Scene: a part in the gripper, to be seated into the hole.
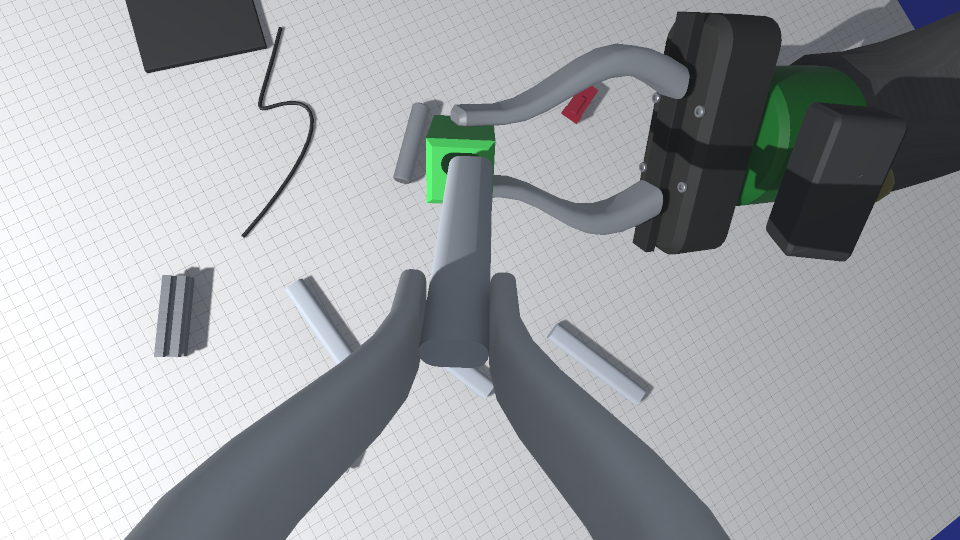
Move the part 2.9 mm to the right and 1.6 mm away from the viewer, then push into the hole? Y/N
No. That move goes the wrong way. Tilt the part's back end 10° toward the viewer, pivoting on its tip. Shift the part 2.9 mm to the left and 1.6 mm away from the viewer. Then slide it straight in.
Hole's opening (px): [462, 164]
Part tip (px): [470, 167]
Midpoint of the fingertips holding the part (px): [458, 298]
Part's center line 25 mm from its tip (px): [467, 205]
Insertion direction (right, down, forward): [-0.01, -0.47, 0.88]
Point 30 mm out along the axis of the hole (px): [459, 194]
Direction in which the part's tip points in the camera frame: [0.01, -0.61, 0.79]
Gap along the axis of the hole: 7.3 mm
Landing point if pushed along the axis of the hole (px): [470, 161]
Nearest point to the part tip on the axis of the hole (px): [461, 171]
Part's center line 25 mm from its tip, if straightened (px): [469, 192]
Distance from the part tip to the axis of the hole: 3.3 mm
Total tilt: 10°
